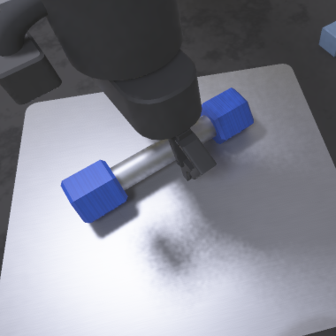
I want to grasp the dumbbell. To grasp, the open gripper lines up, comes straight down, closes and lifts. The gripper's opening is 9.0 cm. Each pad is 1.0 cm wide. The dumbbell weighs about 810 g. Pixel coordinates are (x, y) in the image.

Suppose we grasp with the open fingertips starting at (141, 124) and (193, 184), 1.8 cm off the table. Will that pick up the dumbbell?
Yes
